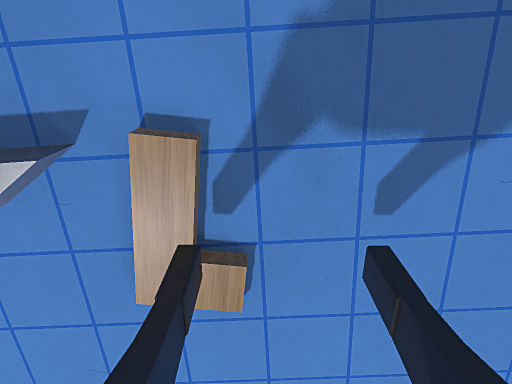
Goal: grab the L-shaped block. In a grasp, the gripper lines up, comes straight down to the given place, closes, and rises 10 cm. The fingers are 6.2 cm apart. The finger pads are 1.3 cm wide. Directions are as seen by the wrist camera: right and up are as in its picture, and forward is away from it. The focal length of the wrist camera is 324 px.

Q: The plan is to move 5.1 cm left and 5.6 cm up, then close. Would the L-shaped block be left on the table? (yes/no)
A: yes
